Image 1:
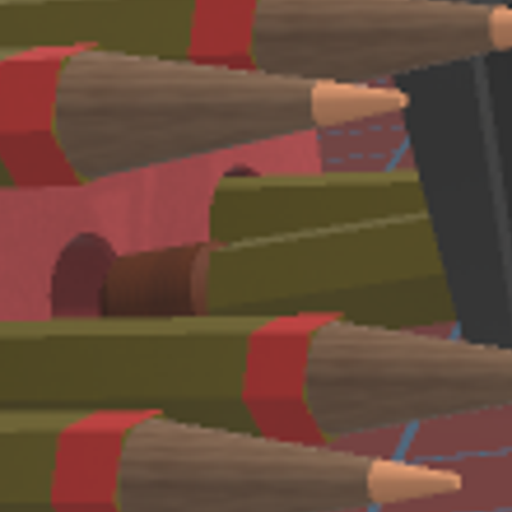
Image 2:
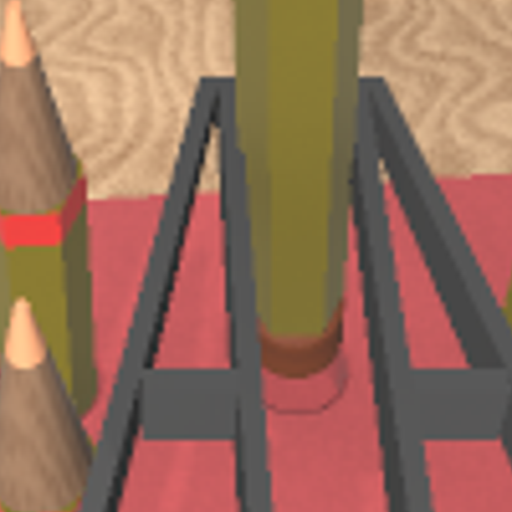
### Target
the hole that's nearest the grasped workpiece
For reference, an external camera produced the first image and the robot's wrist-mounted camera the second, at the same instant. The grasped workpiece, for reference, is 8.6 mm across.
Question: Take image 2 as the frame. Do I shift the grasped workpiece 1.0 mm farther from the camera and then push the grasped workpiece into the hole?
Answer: Not yet. That move goes the wrong way. Swing the grasped workpiece's tail end 6° farther from the camera, pivoting on its leading end. Move the grasped workpiece 1.0 mm closer to the camera. Then guide it straight in.
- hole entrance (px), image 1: (89,300)
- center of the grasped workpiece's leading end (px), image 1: (124,314)
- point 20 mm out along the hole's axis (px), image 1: (326,295)
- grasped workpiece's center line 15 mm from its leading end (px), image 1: (303,286)
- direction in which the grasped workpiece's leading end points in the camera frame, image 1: [-0.91, 0.12, 0.39]
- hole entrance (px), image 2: (294,361)
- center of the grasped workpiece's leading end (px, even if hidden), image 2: (293,334)
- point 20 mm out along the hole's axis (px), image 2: (307,243)
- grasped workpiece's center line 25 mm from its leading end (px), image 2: (295,210)
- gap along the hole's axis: 2.8 mm
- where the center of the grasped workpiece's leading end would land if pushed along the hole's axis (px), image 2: (292,349)
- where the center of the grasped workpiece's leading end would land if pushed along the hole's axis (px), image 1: (92,314)
